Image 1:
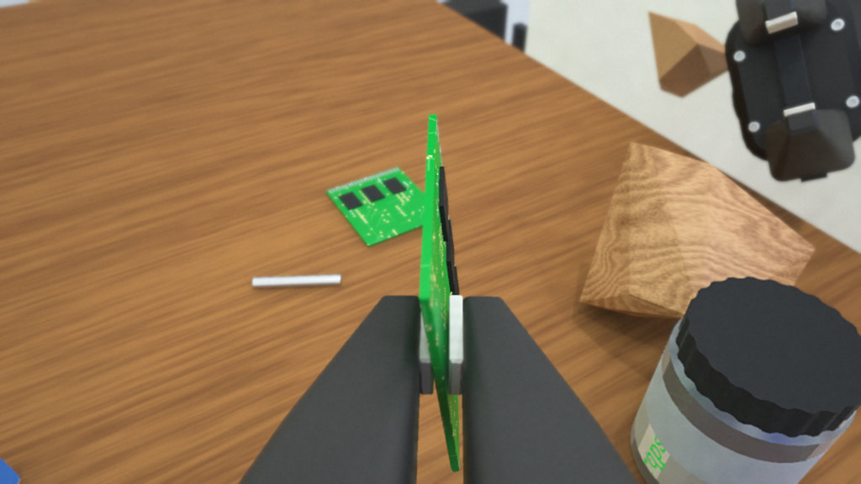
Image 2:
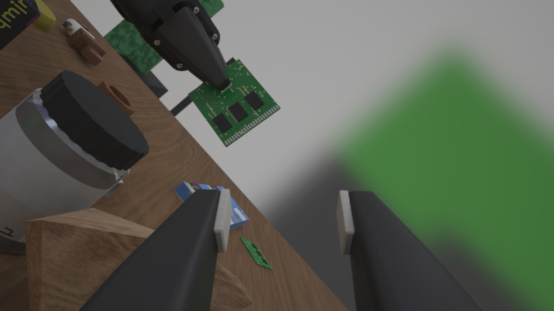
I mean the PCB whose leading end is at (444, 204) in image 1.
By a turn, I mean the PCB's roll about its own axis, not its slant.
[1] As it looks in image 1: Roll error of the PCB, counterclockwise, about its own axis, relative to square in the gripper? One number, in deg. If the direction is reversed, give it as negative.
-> +7

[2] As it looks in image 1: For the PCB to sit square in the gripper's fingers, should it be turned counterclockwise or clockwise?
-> clockwise

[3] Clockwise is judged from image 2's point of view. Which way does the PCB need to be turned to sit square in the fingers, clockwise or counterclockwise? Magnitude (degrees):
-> counterclockwise, 7°

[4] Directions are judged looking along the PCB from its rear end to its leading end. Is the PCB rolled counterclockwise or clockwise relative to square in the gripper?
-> counterclockwise
